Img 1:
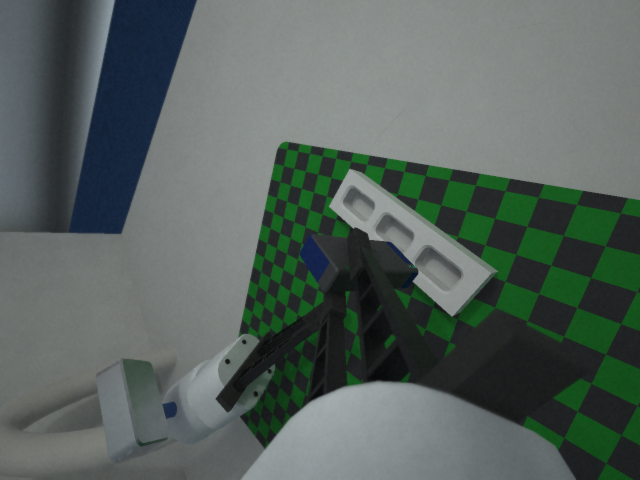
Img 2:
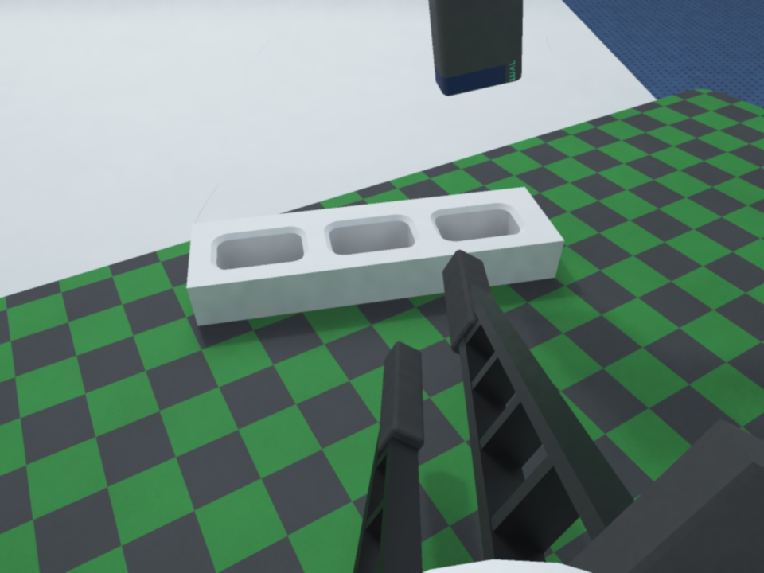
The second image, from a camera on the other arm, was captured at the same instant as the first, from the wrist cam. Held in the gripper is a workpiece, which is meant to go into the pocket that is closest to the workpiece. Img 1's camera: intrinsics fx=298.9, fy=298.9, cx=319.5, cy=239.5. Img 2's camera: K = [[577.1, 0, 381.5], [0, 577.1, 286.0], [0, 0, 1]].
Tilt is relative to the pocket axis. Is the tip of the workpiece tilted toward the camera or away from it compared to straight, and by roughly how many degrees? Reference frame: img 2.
Away from the camera, 6°
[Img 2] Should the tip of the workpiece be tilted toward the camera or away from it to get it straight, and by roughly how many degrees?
Toward the camera, 6°
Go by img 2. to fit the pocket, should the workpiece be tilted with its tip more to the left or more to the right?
left
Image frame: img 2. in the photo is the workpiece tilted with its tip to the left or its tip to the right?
right
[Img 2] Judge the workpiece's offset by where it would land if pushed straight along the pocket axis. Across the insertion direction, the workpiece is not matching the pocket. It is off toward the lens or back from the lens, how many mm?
Back from the lens, 2.7 mm.
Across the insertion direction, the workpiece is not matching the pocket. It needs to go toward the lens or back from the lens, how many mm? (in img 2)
Toward the lens, 2.7 mm.
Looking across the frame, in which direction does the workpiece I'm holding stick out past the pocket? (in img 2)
To the left.
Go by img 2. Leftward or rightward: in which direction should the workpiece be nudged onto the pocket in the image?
Rightward
